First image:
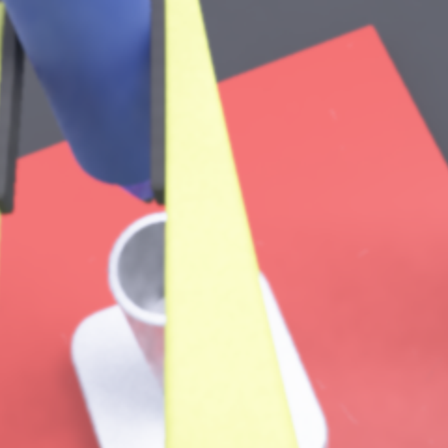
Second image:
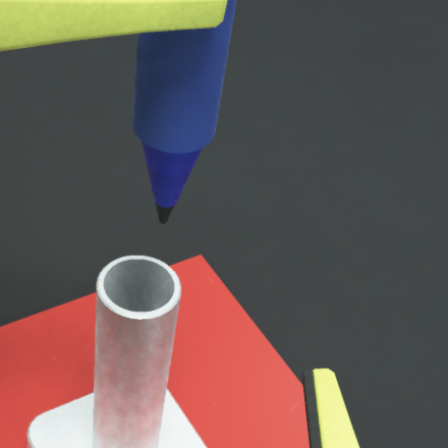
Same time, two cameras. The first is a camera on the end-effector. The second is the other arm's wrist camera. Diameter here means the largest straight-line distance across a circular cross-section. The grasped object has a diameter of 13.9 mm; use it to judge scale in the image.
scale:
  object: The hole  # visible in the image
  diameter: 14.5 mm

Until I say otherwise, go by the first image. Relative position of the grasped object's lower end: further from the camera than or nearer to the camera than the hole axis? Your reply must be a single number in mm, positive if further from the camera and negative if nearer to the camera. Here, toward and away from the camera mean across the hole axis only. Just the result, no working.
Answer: 3.4

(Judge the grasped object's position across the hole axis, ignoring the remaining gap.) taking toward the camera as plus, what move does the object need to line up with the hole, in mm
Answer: +3.4 mm
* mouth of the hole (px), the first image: (165,266)
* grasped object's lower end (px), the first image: (148,200)
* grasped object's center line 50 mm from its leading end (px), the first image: (83,15)
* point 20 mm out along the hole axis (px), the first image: (147,216)
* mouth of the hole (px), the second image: (139,284)
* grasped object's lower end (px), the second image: (163,221)
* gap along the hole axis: 17.0 mm
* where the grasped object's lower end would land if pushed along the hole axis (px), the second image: (156,283)
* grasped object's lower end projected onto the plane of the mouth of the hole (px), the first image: (164,243)
